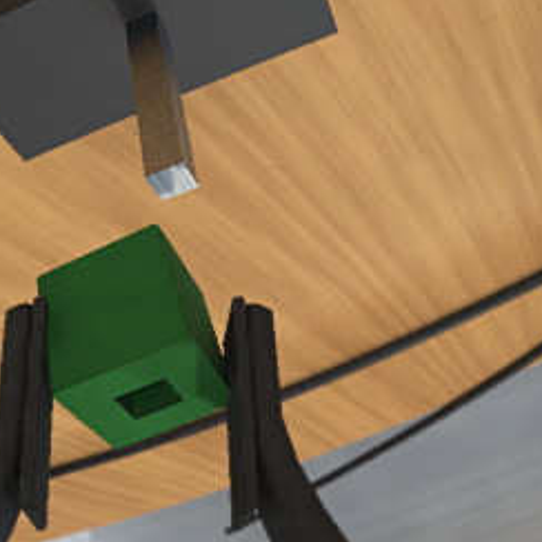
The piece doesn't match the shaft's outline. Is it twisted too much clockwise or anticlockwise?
clockwise

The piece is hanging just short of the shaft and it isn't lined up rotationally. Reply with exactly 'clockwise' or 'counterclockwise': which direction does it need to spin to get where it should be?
counterclockwise

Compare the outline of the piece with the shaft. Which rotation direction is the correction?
Counterclockwise

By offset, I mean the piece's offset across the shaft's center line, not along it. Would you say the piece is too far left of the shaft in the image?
Yes

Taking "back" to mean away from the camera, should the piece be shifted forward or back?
forward

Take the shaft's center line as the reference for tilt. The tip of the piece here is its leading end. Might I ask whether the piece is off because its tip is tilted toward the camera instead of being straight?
No

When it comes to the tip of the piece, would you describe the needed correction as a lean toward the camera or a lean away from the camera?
Toward

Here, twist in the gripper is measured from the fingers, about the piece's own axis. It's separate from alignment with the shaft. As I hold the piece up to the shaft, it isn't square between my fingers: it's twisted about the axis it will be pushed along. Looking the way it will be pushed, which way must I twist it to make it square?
Clockwise

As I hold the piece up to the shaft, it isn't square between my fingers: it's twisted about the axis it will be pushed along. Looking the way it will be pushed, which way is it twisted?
Counterclockwise

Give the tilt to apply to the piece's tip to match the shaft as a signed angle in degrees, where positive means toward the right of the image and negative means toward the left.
+6°
